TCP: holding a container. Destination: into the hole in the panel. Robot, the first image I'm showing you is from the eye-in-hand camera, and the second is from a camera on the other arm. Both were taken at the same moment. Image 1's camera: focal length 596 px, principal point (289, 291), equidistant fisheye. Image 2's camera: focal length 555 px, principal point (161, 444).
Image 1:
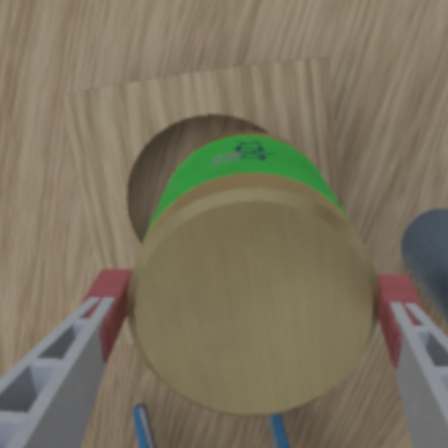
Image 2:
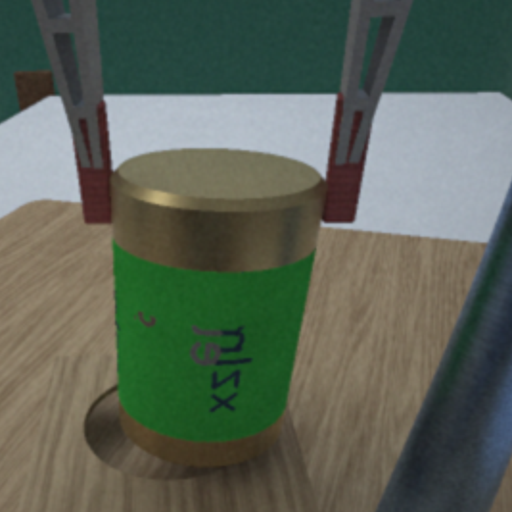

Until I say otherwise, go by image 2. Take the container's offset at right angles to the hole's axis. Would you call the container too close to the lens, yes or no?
Yes
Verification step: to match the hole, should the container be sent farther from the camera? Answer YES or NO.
YES
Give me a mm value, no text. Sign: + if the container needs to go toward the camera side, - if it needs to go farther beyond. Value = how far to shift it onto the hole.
-3.1
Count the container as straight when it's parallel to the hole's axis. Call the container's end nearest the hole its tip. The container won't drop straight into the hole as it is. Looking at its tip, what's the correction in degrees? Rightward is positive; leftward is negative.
+3°
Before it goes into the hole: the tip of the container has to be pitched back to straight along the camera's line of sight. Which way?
Away from the lens
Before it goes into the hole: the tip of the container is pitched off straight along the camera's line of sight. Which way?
Toward the lens
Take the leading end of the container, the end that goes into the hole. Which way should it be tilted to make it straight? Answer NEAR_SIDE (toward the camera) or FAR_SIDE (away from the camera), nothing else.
FAR_SIDE
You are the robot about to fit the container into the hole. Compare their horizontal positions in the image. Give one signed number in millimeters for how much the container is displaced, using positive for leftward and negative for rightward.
-10.2 mm
